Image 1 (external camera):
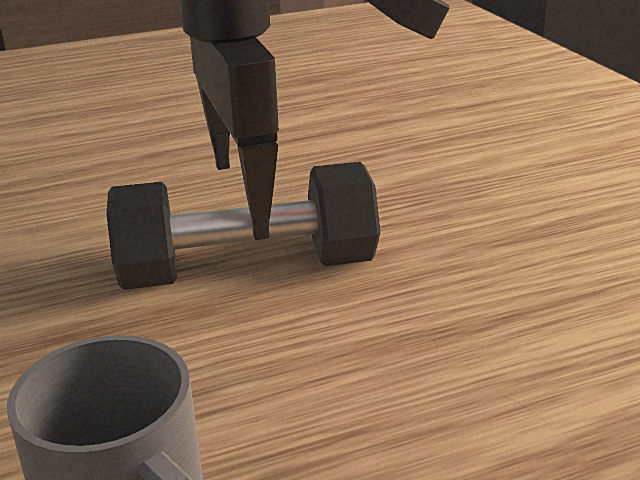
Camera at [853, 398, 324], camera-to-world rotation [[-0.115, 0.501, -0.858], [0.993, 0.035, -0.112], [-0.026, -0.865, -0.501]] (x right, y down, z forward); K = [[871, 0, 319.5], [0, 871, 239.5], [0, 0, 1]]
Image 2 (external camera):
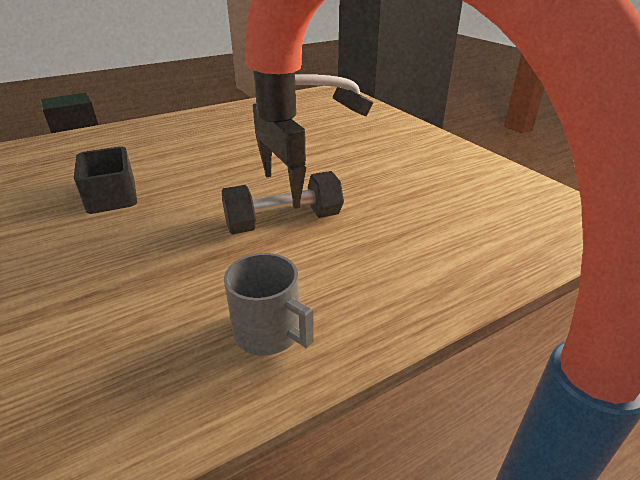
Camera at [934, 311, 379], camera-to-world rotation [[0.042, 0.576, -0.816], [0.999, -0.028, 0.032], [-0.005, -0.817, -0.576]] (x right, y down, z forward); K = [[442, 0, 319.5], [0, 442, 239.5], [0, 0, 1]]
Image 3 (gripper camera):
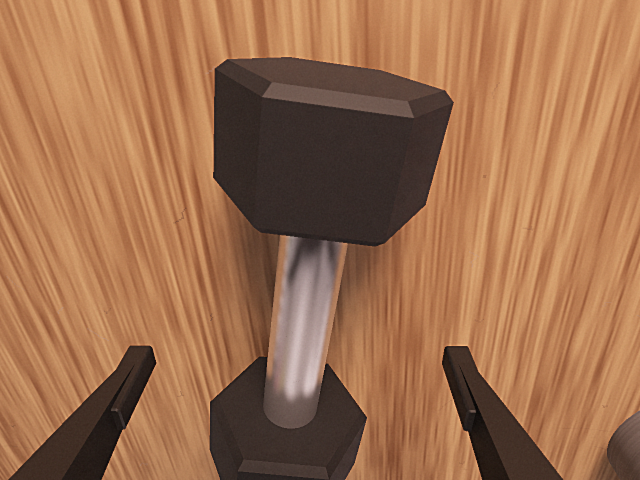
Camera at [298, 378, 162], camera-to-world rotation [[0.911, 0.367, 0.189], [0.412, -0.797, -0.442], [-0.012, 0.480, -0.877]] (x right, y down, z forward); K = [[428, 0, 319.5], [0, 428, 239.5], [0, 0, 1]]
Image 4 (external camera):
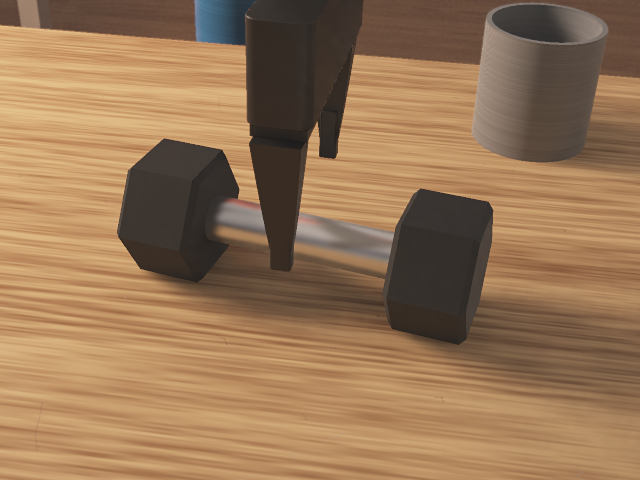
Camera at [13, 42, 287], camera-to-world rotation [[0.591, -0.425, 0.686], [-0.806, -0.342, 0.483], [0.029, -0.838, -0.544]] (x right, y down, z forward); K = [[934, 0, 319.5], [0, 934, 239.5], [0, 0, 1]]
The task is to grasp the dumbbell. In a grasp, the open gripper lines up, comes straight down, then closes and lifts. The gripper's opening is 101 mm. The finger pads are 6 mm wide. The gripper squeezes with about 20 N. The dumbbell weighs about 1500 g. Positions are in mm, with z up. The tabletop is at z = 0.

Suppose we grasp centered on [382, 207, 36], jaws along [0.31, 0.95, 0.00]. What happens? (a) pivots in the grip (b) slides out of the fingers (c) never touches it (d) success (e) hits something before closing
b

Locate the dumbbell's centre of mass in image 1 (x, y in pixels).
[244, 224]
